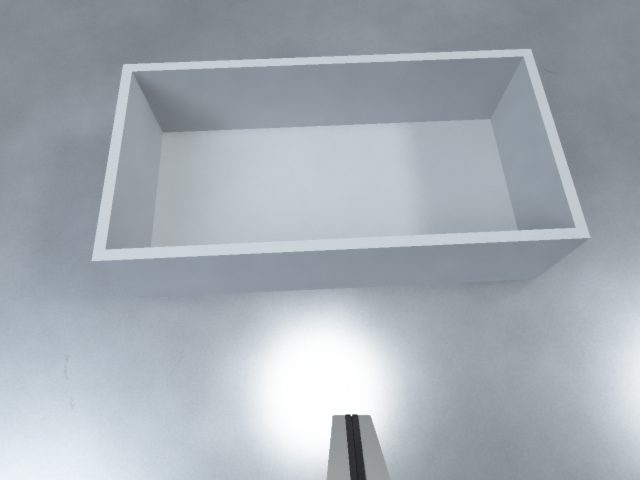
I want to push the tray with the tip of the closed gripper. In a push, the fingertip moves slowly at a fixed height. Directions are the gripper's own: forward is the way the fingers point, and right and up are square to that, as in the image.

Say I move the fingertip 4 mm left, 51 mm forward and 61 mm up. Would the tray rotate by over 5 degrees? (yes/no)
no
